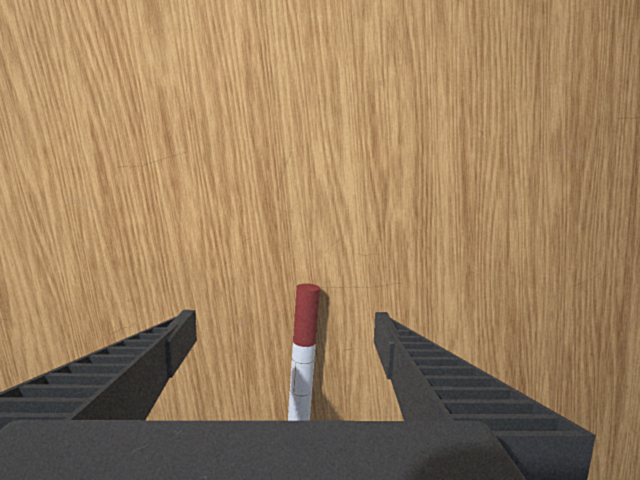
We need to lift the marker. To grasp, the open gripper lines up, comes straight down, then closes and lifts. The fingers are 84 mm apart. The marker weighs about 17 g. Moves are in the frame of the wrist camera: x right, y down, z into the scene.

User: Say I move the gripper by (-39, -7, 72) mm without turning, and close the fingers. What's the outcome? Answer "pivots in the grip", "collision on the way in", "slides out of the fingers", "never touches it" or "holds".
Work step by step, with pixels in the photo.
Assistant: Open fingertips: (175, 289) and (300, 291)
Their height above the table: 9 mm
Way in: a finger hits the marker at (307, 305).
Answer: collision on the way in

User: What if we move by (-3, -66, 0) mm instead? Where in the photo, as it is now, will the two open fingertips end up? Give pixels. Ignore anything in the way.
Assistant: (191, 185) and (368, 189)

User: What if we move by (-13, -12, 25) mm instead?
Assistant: (188, 293) and (343, 295)

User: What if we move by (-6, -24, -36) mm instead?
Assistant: (148, 284) and (373, 287)

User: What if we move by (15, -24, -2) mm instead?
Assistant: (228, 275) and (407, 278)

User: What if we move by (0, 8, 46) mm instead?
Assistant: (222, 320) and (362, 321)

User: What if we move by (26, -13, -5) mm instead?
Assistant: (250, 300) and (432, 302)

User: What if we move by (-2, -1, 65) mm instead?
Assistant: (227, 299) and (355, 301)

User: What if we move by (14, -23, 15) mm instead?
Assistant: (233, 274) and (396, 276)
